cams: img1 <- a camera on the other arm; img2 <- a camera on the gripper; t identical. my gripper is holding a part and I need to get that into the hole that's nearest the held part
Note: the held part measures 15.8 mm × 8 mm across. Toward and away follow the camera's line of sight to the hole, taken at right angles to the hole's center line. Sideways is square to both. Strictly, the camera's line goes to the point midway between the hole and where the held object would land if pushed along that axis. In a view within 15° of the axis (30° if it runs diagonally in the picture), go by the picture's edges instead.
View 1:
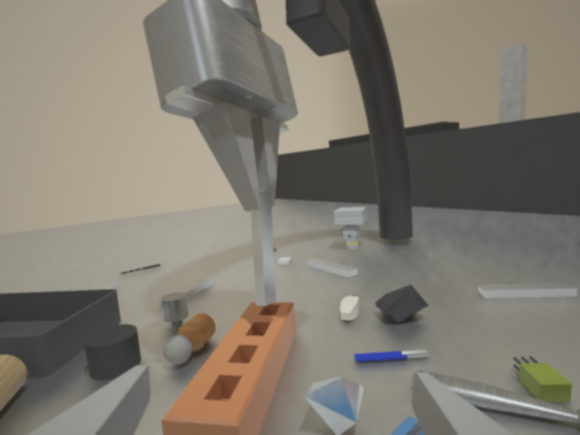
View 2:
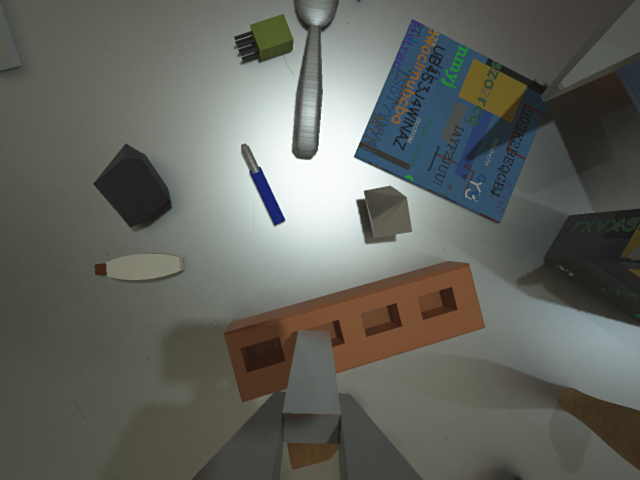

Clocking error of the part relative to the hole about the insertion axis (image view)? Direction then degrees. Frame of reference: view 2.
CW 16 deg
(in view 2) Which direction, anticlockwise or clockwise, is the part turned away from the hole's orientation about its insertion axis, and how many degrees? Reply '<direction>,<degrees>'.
clockwise,16
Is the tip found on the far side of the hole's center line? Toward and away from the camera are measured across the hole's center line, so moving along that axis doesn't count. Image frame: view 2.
no
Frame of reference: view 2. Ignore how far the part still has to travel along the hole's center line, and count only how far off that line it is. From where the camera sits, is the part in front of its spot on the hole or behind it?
in front
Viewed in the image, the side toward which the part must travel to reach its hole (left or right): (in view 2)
Right
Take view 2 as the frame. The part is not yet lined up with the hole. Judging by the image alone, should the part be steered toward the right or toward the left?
Toward the right
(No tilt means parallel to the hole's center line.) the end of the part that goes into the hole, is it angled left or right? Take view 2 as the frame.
right
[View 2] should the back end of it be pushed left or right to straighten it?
right
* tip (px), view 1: [266, 303]
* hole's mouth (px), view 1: [258, 328]
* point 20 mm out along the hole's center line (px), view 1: [256, 302]
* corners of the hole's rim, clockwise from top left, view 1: [253, 322], [271, 322], [263, 336], [244, 335]
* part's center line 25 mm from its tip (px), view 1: [264, 269]
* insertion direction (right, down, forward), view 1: [0.08, 0.99, 0.14]
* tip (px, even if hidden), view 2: [313, 338]
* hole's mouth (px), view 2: [323, 337]
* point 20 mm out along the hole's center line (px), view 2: [328, 347]
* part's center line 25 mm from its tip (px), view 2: [313, 355]
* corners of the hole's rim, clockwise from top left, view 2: [301, 330], [338, 319], [345, 343], [307, 354]
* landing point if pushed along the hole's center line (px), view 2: [311, 329]
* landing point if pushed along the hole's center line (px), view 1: [268, 325]
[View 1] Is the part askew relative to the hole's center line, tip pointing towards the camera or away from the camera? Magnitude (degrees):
5° towards
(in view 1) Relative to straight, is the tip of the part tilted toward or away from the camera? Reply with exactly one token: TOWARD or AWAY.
TOWARD
